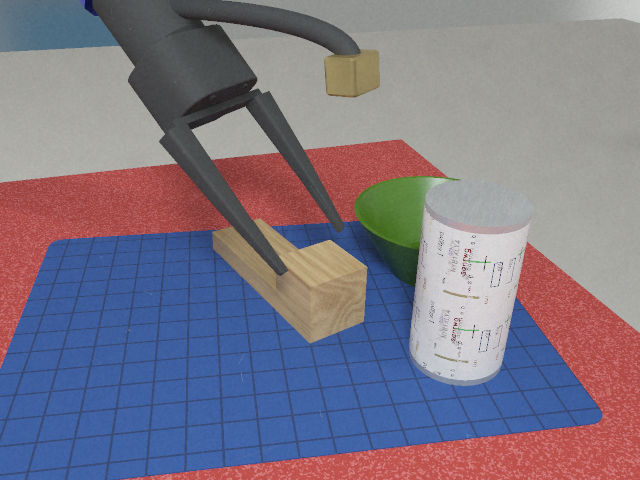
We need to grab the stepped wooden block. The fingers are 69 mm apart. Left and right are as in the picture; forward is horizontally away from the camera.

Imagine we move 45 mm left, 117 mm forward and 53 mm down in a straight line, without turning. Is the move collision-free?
No.
